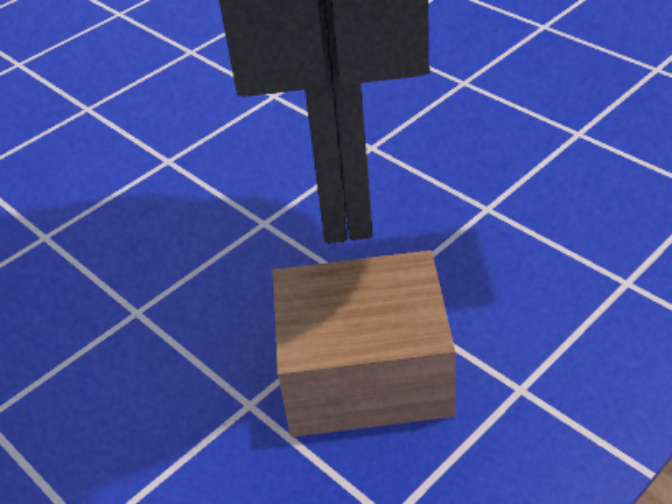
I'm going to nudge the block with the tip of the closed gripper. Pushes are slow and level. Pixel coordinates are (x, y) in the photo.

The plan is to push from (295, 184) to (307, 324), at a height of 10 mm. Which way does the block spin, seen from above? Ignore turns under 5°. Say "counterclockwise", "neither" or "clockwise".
counterclockwise

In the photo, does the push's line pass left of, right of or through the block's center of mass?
Left of it

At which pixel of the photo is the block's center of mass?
(362, 341)

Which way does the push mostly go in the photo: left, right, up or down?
down
